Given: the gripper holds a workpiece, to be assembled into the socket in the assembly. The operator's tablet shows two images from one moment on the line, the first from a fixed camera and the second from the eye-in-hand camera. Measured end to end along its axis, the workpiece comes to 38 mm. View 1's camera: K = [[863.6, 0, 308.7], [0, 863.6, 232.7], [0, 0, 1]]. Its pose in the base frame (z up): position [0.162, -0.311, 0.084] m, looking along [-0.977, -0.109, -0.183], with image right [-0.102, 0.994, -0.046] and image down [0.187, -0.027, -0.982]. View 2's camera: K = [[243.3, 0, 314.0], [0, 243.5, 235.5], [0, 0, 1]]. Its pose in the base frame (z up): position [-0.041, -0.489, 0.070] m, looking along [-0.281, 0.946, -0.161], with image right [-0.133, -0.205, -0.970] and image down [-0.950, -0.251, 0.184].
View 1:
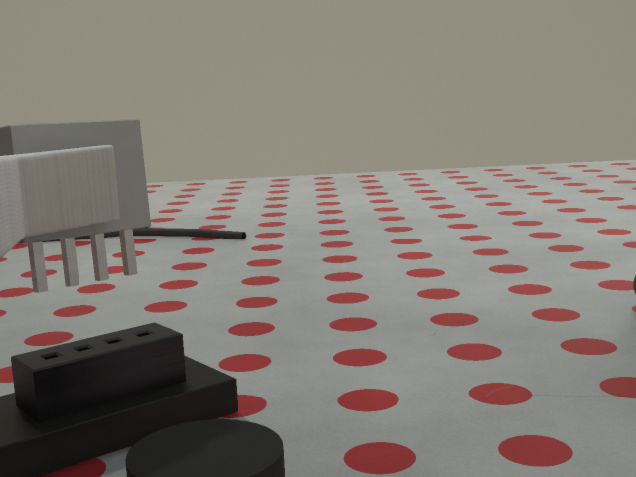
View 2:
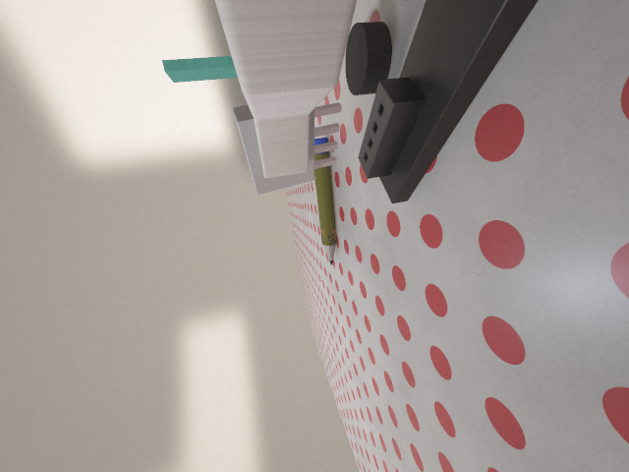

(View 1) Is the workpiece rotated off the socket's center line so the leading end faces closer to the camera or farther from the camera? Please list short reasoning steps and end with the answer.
If it were straight, the workpiece would be seen about 77° from end-on
It's seen about 83° from end-on
Its rear end leans 83 - 77 = 6° farther from the camera, so its leading end points closer to the camera
So: Closer

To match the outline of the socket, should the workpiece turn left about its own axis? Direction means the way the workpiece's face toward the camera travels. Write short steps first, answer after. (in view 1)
Across its leading end, its midline runs from (35, 292) to (135, 274)
Matched to the socket, that would run from (33, 292) to (138, 274)
So it's rolled about 6° right
So: Yes

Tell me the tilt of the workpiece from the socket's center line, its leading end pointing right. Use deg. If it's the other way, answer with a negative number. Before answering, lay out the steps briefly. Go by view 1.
Leading end at (87, 282)
30 mm back along its center line: (72, 157)
If it were straight, that would be at (75, 157)
The difference has a component of 2.7 px left
At about 4.43 px/mm, that's 2.7 / 4.43 = 0.6 mm
Its rear end leans asin(0.6 / 30) = 1° that way, so its leading end points right
So: 1
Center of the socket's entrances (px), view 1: (98, 343)
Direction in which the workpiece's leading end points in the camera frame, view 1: [0.09, 0.99, 0.09]
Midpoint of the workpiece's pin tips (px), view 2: (337, 136)
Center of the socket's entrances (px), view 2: (372, 135)
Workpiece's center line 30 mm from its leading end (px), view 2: (266, 152)
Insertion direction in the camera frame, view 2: [0.97, -0.18, 0.16]
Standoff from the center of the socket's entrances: 15.6 mm
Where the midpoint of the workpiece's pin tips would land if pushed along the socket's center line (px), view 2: (372, 132)
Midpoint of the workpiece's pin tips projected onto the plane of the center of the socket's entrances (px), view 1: (93, 345)

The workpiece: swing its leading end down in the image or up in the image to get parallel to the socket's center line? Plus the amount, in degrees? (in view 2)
Down, 5°
